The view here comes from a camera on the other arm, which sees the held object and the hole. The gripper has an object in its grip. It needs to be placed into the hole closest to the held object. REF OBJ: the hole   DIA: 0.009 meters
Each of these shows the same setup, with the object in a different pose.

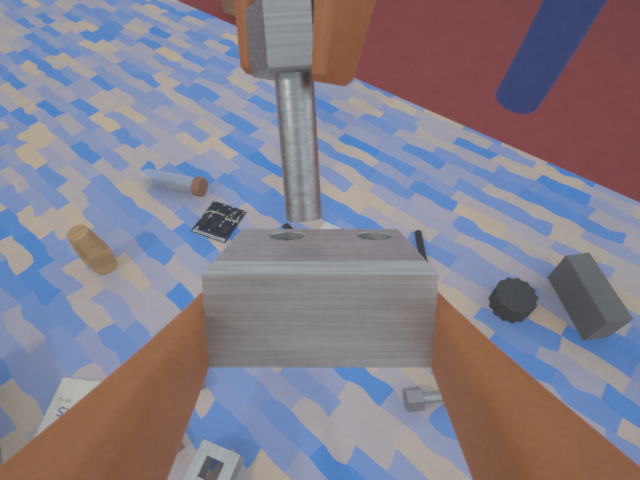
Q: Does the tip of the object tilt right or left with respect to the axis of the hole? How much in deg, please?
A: right, 3 deg

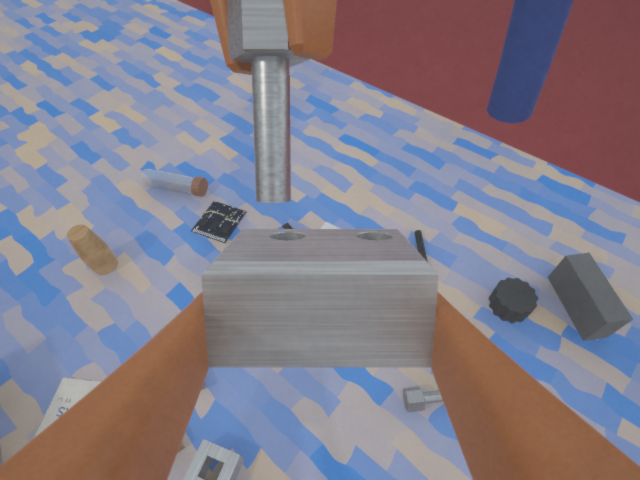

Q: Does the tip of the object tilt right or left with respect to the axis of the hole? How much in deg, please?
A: 0 deg

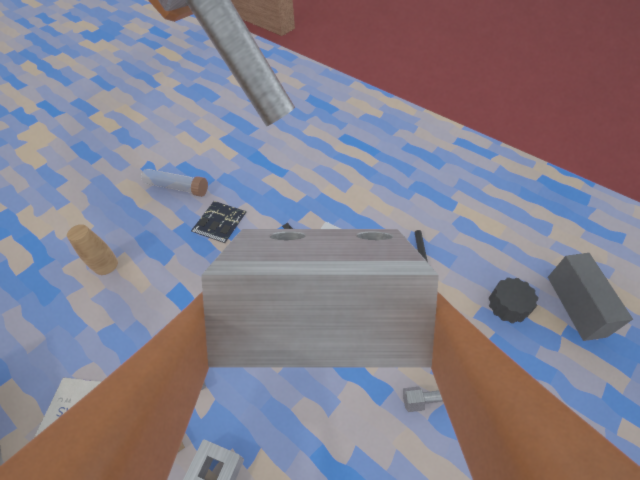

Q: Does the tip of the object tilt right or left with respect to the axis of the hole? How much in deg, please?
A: right, 32 deg

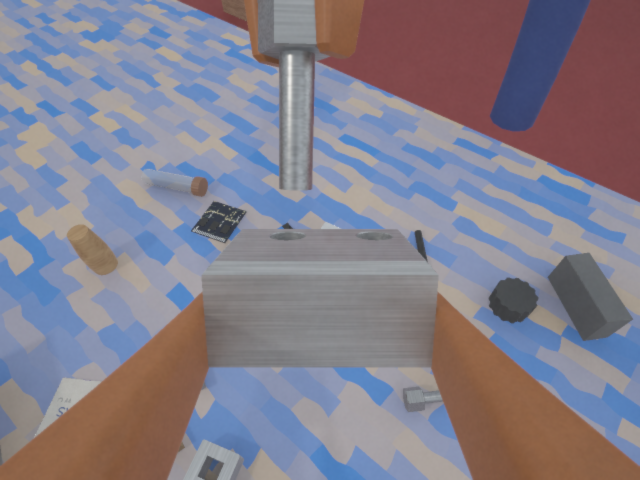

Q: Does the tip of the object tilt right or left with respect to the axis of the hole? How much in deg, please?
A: left, 2 deg

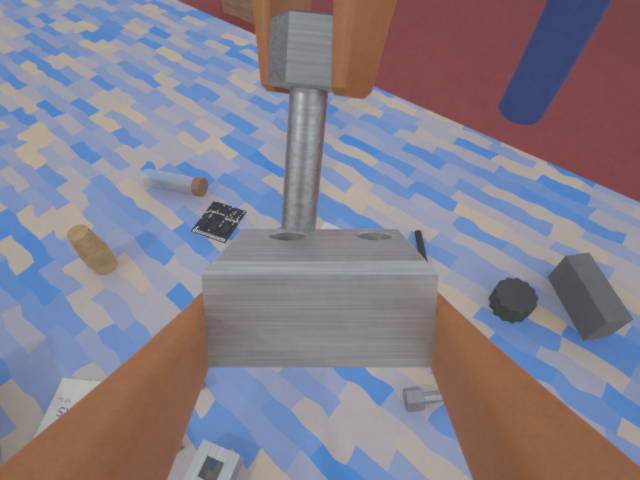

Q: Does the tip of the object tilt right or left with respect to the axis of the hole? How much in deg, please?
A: left, 5 deg

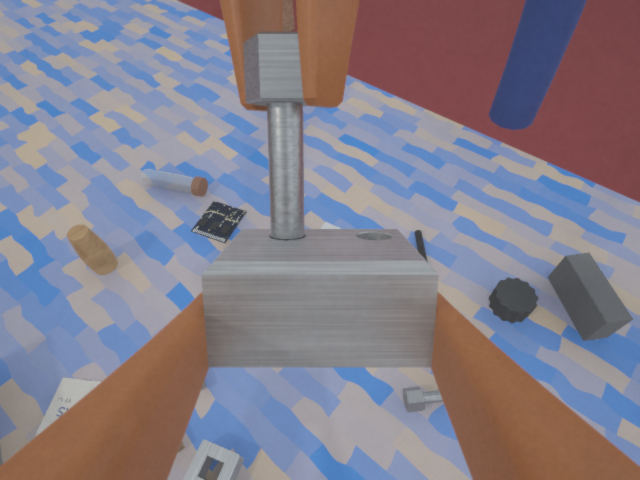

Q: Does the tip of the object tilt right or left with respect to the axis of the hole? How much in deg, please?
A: 0 deg

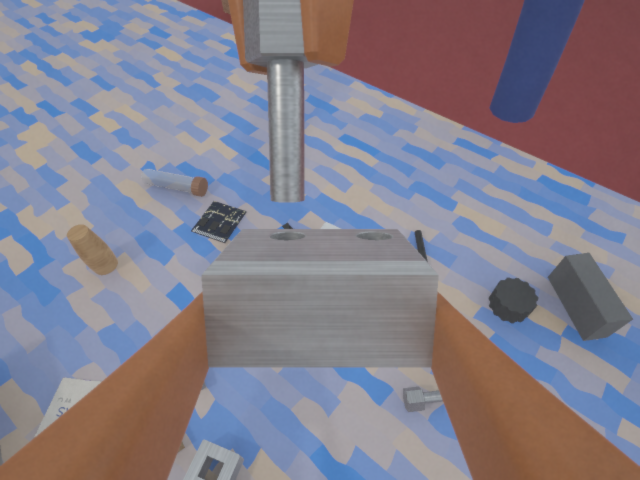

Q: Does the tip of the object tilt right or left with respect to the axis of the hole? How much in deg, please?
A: 0 deg

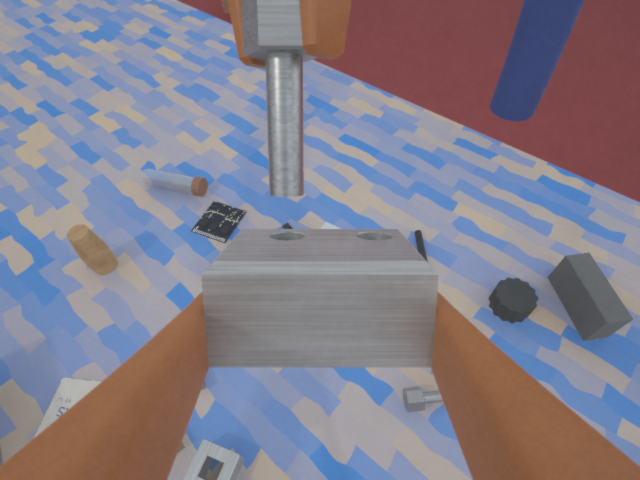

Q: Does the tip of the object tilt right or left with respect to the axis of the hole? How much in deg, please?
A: 0 deg
